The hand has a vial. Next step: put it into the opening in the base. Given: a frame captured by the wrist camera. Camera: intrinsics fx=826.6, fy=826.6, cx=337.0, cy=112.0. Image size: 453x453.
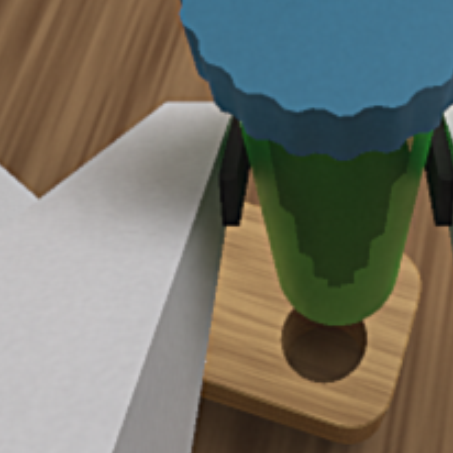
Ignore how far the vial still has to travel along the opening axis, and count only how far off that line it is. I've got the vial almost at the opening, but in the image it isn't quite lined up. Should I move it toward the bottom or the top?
top
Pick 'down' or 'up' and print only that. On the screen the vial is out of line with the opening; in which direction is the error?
down
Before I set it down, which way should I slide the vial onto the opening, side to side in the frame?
Left
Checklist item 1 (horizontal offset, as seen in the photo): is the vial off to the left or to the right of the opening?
Right
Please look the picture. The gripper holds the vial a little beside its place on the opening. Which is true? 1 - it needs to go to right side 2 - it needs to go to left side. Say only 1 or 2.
2
